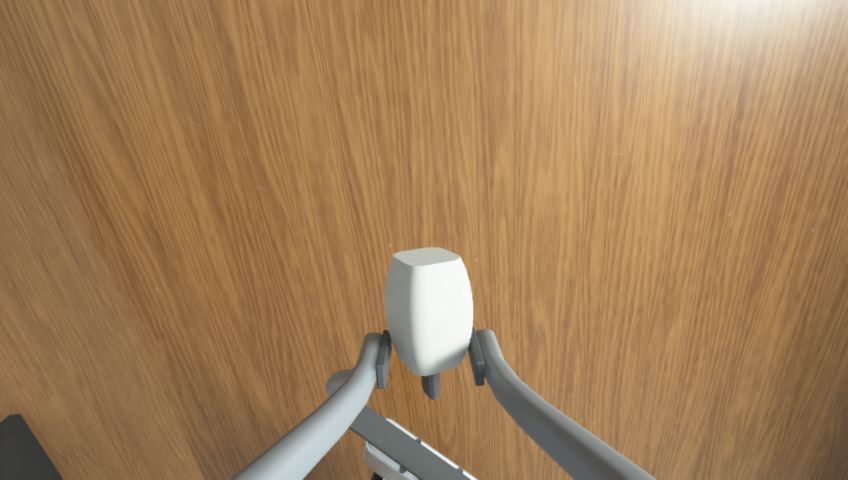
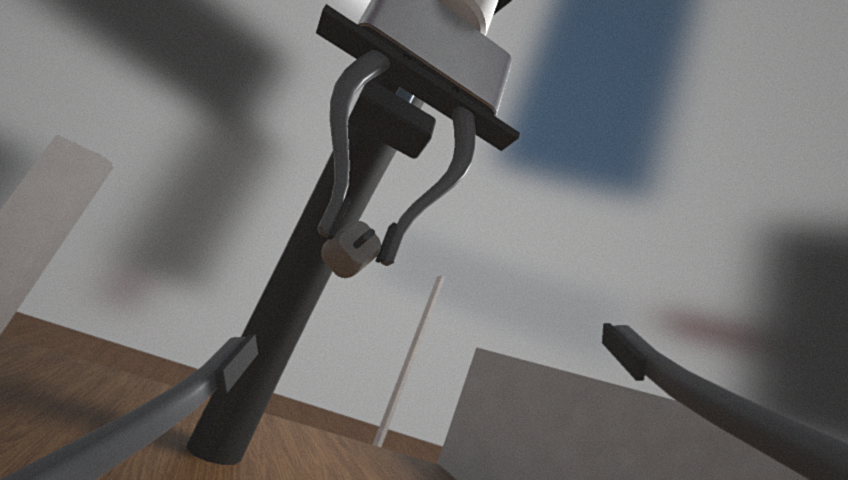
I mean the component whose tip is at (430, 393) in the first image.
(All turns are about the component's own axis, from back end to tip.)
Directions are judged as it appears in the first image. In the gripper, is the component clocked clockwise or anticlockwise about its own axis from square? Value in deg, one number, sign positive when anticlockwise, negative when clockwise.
26
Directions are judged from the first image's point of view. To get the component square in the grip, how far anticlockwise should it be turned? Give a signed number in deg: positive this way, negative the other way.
-26
